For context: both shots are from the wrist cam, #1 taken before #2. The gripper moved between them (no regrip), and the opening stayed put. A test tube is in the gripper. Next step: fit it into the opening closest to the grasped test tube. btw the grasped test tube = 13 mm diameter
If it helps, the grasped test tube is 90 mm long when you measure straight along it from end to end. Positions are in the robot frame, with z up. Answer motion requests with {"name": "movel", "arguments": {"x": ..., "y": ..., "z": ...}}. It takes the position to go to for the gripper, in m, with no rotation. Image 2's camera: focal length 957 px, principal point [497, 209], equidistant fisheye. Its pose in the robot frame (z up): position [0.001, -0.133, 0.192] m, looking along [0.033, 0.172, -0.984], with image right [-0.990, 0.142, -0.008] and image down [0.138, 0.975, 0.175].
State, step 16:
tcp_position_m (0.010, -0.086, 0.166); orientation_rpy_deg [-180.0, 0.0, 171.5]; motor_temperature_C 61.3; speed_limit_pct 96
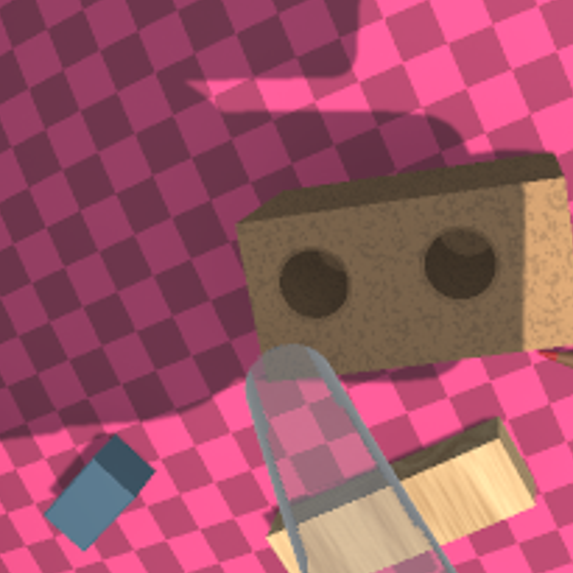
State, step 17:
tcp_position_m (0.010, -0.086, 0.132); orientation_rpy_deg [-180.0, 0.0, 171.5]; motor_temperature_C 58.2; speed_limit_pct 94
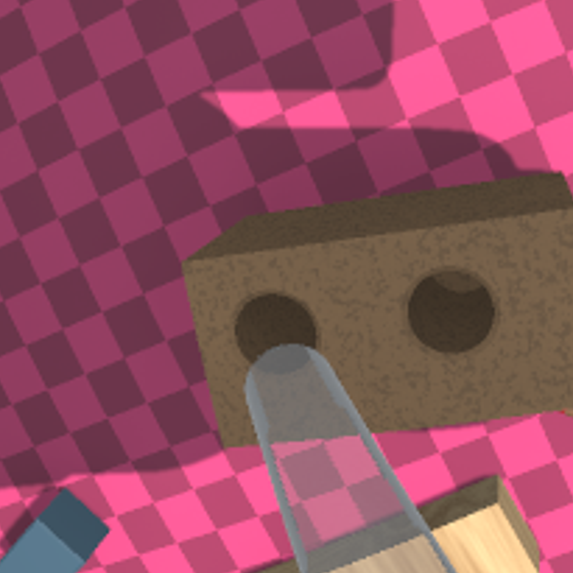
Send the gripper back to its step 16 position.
{"name": "movel", "arguments": {"x": 0.010, "y": -0.086, "z": 0.166}}
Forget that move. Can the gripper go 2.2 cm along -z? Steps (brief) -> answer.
Now at (0.010, -0.086, 0.132)
Move by (0.000, 0.000, -0.022)
x: 0.010 + 0.000 = 0.010
y: -0.086 + 0.000 = -0.086
z: 0.132 - 0.022 = 0.110
Answer: {"name": "movel", "arguments": {"x": 0.010, "y": -0.086, "z": 0.110}}
